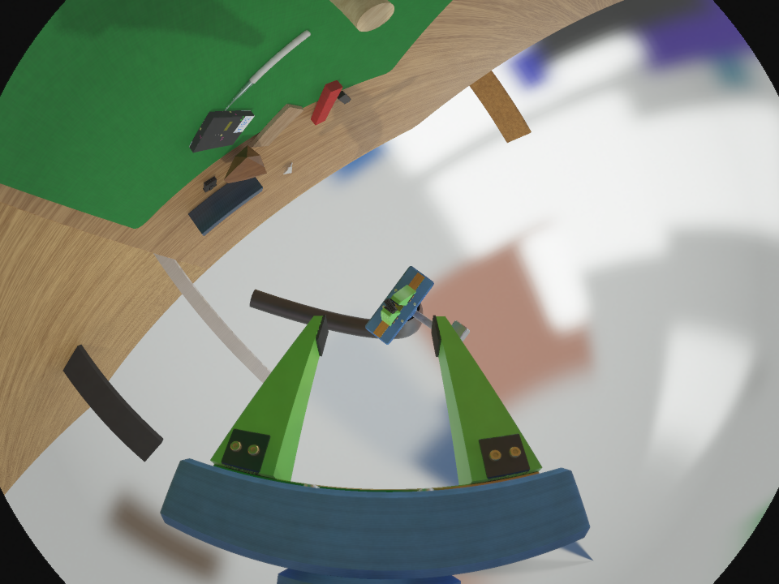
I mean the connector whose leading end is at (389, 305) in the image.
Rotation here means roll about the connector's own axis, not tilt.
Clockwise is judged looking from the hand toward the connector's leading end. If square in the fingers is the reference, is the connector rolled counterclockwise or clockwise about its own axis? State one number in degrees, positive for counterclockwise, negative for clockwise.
+18

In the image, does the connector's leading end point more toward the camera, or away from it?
toward

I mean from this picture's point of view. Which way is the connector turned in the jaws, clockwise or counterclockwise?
clockwise
